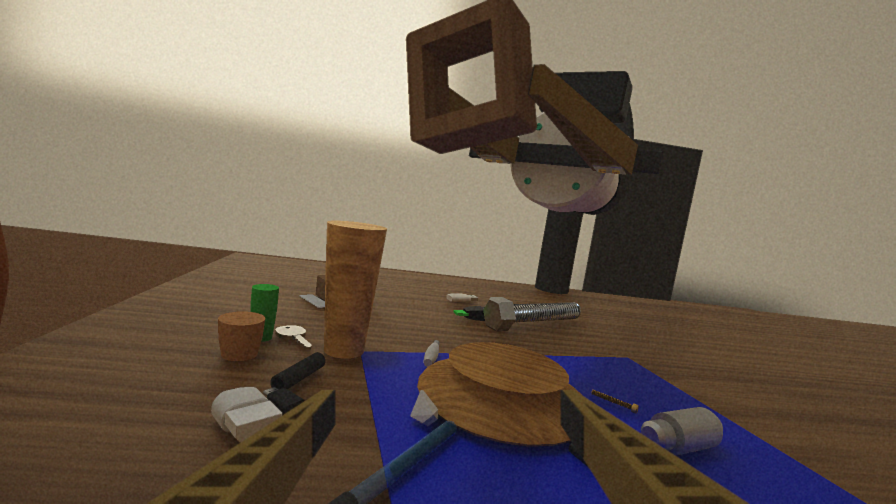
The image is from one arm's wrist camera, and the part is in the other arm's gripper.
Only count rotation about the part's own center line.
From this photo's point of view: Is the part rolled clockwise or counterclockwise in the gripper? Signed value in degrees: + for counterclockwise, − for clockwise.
15.8
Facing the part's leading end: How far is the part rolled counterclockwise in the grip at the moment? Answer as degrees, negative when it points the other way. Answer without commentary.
15.8
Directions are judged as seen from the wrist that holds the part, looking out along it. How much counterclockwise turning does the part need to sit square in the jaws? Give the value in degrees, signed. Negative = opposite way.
15.8
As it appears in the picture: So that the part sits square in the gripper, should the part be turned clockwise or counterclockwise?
Clockwise
